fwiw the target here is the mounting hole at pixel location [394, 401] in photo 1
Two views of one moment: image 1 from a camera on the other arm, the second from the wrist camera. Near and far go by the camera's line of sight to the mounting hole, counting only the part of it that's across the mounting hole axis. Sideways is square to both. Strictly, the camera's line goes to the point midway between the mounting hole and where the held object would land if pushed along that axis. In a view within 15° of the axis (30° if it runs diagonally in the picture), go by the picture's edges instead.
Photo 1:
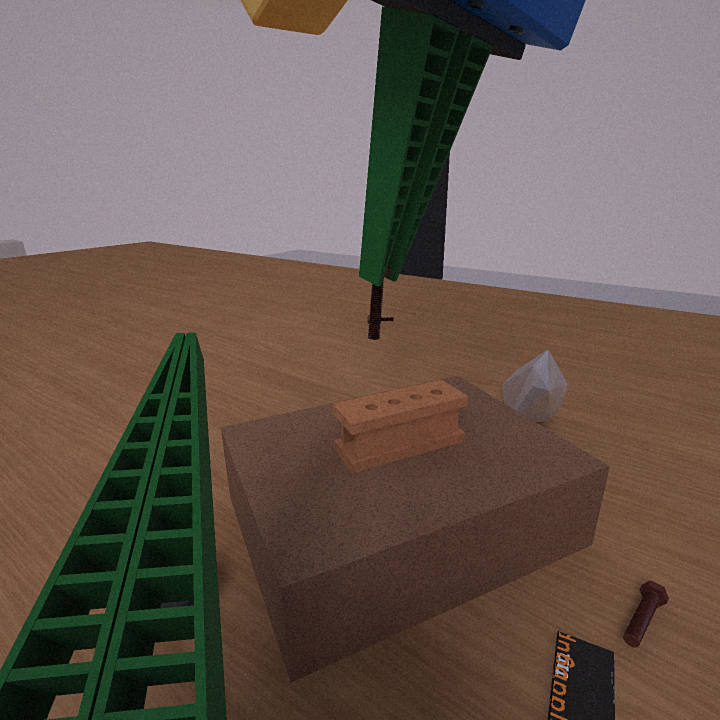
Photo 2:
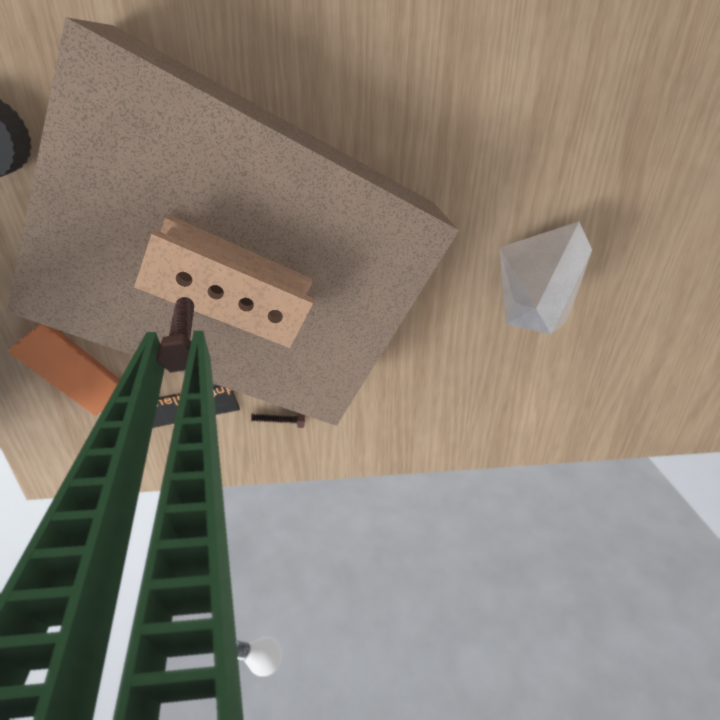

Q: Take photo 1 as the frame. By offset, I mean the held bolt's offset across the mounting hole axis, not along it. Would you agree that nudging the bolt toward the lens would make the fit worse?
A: No
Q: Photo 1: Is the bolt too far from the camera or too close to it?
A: Too far from the camera, by 2 mm.
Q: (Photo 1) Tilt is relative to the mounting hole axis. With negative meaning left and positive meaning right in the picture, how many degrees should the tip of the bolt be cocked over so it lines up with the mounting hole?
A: 4°
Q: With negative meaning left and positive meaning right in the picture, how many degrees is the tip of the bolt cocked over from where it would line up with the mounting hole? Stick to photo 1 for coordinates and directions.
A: -4°
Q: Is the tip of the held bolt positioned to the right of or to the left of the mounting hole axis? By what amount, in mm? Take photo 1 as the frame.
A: left, 10 mm
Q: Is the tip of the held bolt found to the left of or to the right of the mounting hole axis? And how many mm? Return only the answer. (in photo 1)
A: left, 10 mm
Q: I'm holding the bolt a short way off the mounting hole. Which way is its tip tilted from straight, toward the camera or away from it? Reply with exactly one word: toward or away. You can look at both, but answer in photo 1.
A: toward
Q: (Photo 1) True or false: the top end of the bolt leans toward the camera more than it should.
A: False
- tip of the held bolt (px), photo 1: (373, 338)
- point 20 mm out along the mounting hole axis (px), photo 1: (395, 364)
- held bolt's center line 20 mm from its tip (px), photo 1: (376, 296)
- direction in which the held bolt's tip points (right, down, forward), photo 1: [-0.06, 0.96, 0.27]
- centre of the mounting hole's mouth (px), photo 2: (215, 292)
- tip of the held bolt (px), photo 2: (185, 304)
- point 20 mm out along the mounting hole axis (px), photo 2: (207, 314)
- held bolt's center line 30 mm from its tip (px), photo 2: (177, 350)
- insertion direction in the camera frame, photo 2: [-0.10, -0.52, 0.85]
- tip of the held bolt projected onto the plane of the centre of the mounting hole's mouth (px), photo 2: (201, 268)
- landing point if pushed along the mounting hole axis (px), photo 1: (373, 399)
